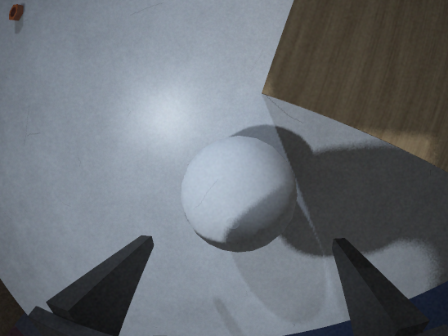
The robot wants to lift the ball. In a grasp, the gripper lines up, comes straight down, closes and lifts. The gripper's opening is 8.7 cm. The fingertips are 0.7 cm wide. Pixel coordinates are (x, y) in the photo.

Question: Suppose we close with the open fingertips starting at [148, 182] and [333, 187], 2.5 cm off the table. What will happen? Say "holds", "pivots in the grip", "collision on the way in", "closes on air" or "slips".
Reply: holds
